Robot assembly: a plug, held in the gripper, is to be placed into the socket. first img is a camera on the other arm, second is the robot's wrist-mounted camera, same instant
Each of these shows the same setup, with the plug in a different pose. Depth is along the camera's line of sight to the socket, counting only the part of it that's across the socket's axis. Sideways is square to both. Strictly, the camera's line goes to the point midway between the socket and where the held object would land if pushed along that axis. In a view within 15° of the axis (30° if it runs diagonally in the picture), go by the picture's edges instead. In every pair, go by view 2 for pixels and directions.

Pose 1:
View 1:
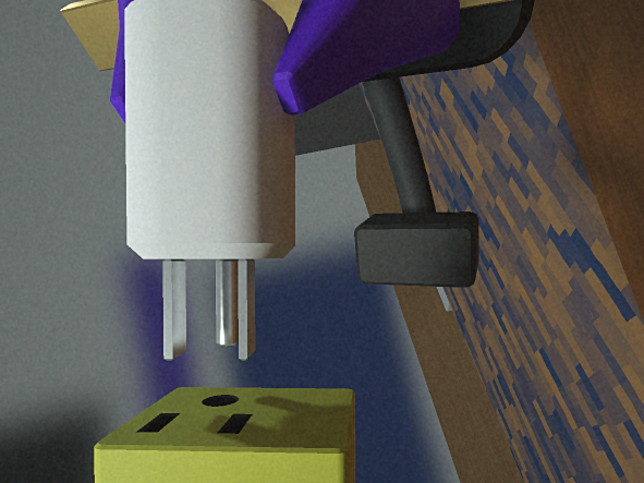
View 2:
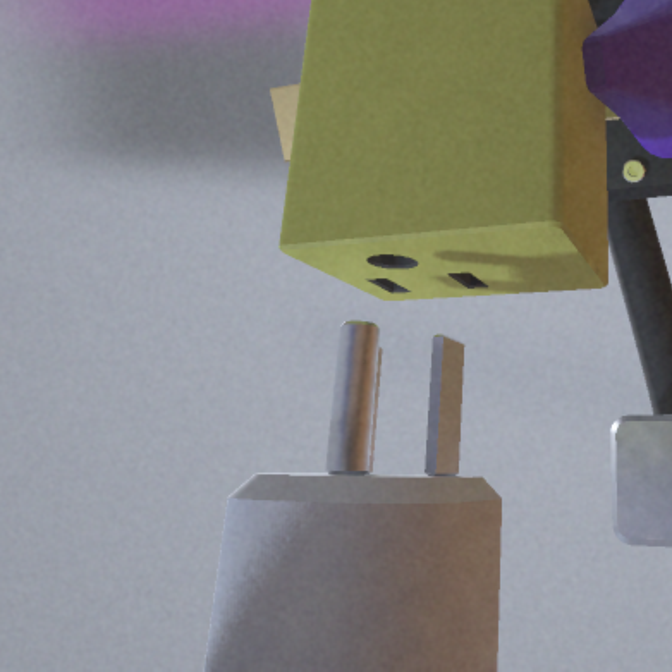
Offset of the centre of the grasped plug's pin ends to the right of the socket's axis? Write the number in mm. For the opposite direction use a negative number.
-2.9
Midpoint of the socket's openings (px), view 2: (412, 274)

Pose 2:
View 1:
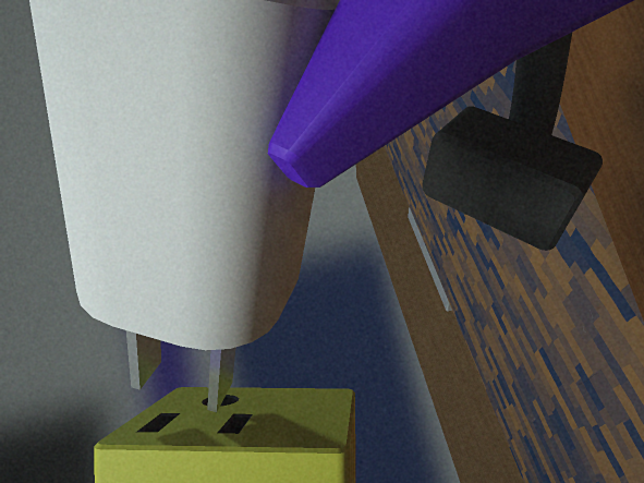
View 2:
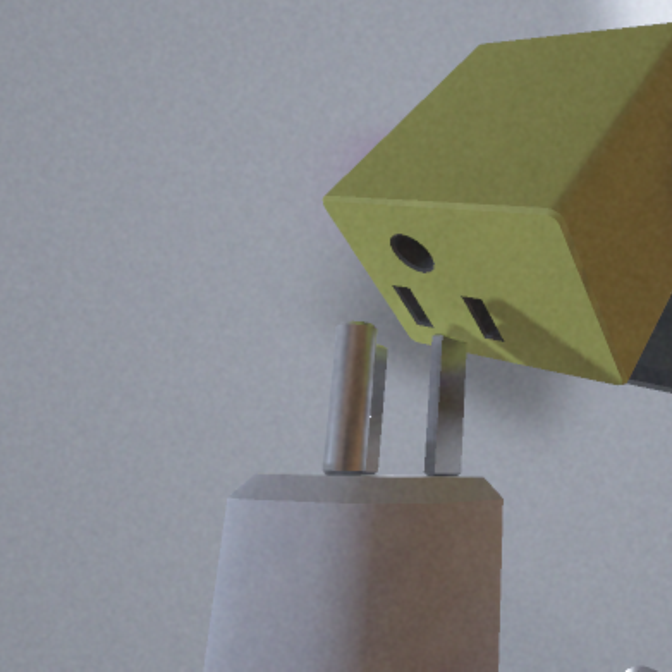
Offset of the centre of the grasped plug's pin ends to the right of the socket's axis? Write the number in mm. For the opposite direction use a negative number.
-0.8
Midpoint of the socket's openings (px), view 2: (431, 286)

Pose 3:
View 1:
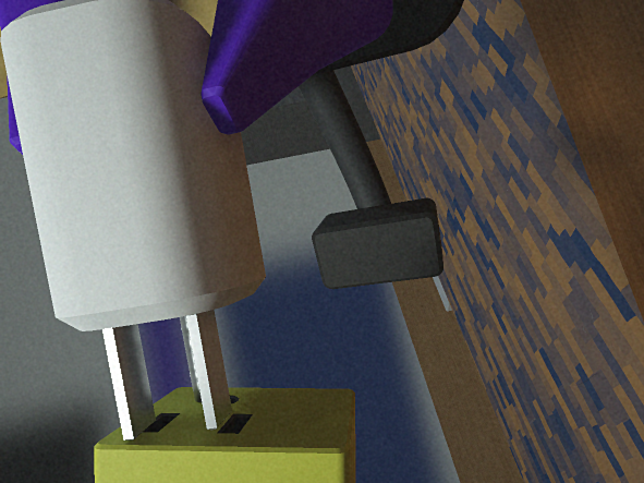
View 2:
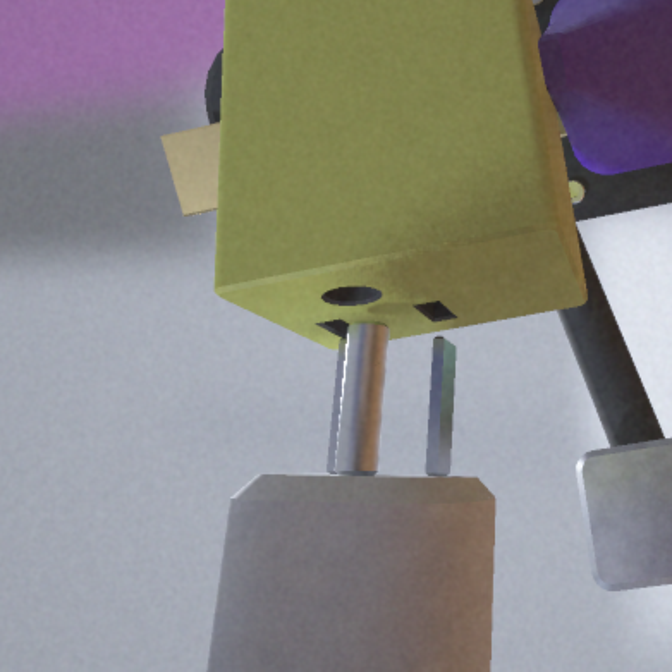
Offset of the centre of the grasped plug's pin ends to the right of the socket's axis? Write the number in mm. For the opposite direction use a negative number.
1.5
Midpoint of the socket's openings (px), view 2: (372, 310)

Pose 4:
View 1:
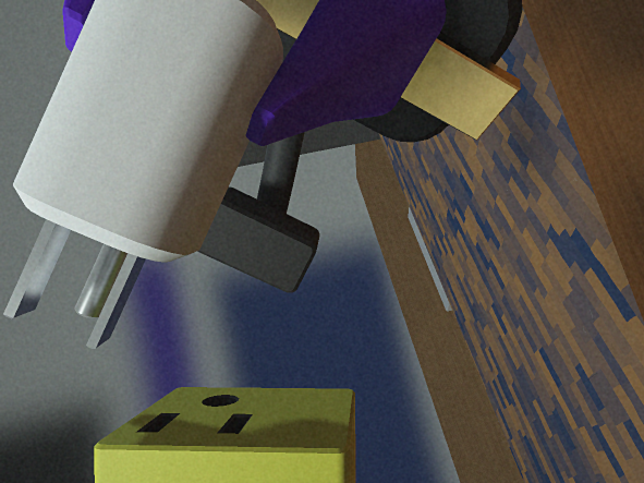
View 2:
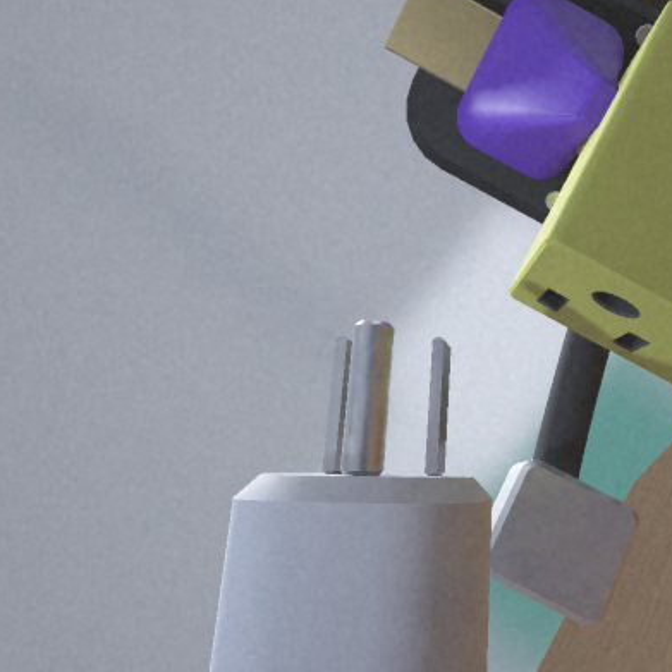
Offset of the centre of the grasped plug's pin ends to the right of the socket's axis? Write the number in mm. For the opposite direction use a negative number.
-24.0
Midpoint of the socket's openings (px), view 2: (602, 314)

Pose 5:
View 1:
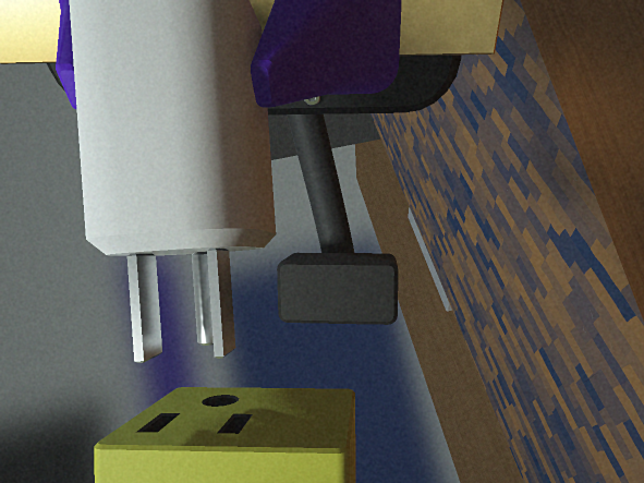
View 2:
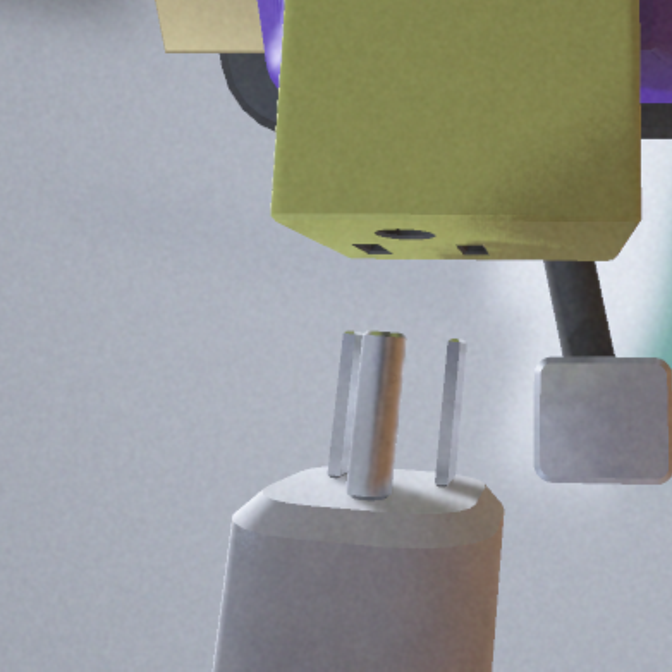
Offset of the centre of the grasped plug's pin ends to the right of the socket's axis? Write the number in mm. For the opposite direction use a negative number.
-1.6
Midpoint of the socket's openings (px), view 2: (415, 243)

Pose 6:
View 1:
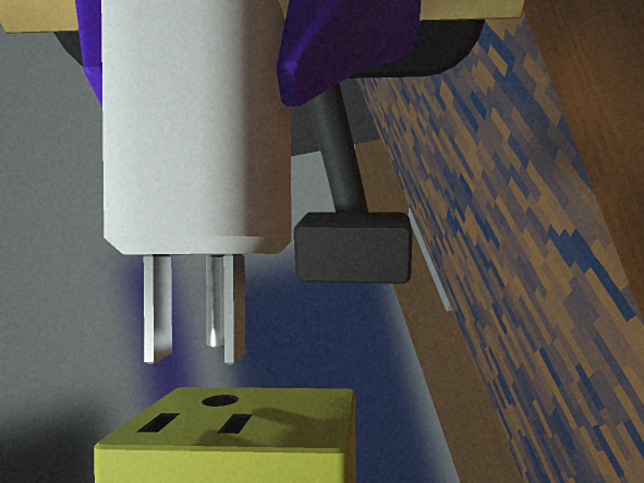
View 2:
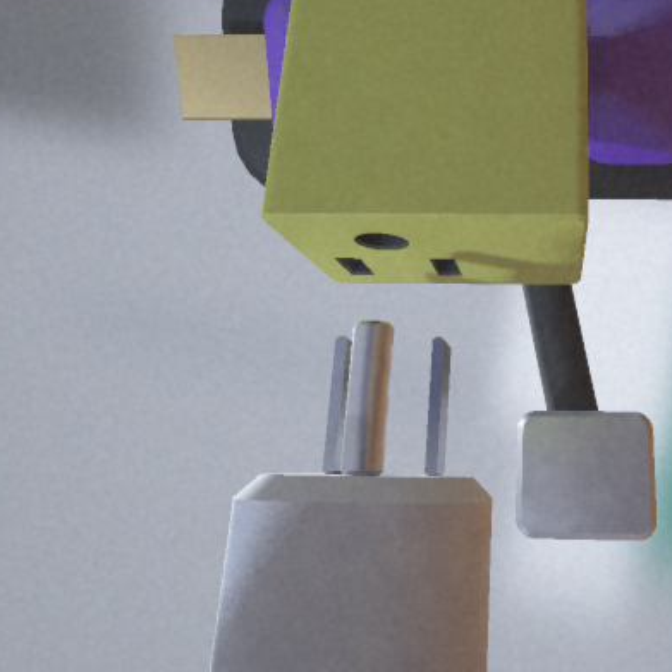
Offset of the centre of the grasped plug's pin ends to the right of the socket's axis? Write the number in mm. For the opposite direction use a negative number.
0.0
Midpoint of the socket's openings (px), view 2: (392, 256)
